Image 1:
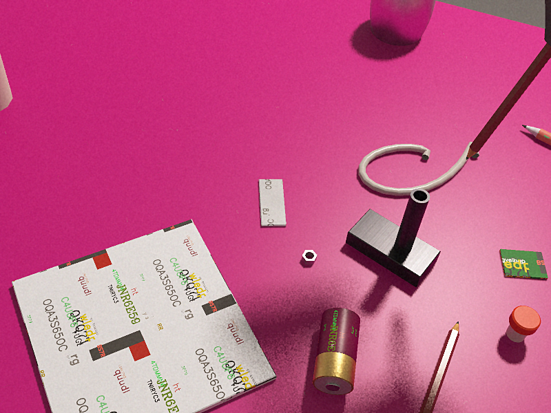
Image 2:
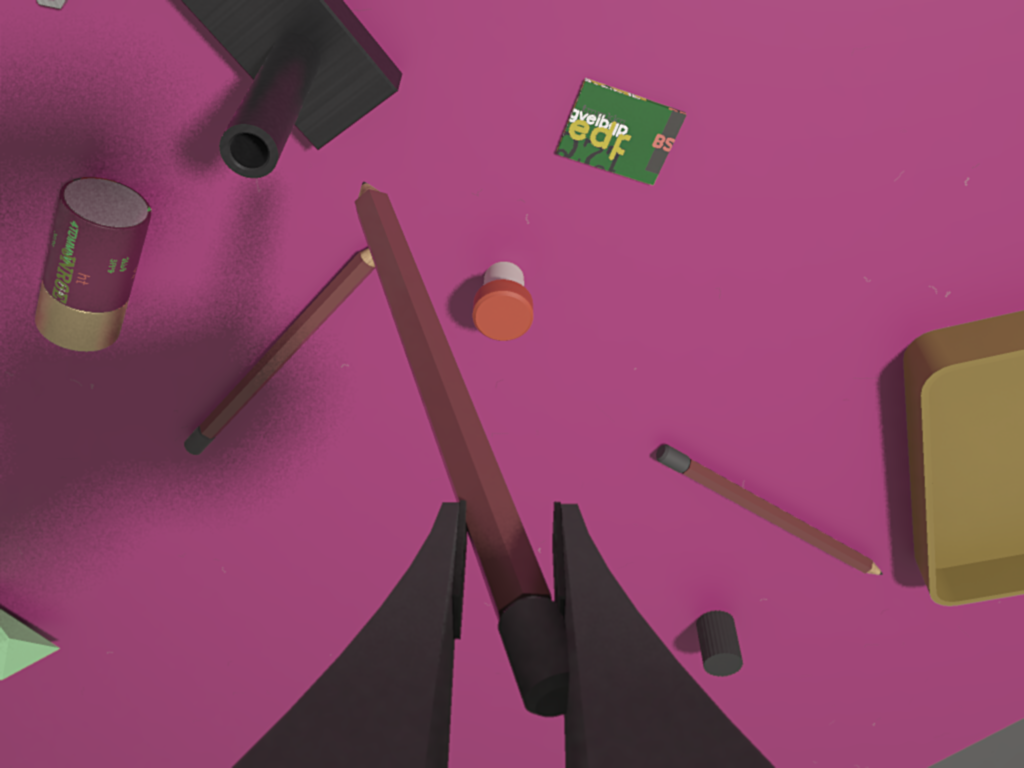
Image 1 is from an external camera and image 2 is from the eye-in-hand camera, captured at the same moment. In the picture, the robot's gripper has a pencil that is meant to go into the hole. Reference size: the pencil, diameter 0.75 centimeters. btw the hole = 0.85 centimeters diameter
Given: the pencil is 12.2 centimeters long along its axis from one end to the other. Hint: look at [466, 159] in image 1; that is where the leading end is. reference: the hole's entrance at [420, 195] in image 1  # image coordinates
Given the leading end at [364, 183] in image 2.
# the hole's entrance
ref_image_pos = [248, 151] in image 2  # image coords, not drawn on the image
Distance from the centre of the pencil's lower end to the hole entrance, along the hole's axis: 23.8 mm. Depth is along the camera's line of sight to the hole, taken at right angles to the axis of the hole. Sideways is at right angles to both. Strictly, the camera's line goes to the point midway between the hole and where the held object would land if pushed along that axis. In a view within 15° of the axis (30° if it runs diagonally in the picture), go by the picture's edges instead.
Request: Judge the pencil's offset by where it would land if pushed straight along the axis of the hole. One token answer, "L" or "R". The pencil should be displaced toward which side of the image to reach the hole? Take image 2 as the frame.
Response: L
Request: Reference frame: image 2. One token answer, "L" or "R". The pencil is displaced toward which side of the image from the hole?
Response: R
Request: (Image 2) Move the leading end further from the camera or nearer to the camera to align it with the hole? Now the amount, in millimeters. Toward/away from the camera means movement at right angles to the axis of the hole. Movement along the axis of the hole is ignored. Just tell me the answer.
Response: 17.0 mm further
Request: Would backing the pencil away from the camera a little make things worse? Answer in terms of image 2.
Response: No
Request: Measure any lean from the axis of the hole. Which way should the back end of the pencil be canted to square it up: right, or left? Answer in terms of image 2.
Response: It should be canted left.
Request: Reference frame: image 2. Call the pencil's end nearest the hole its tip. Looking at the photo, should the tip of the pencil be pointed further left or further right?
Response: It should be pointed further right.
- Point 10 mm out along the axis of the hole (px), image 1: [423, 185]
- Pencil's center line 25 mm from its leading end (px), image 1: [487, 131]
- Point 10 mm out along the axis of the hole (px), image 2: [238, 172]
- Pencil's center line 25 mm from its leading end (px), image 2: [387, 245]
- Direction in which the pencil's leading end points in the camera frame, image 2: [-0.29, -0.61, 0.74]
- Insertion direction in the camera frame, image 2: [0.01, -0.63, 0.78]
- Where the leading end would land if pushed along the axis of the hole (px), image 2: [377, 133]
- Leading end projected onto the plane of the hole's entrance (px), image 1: [456, 183]
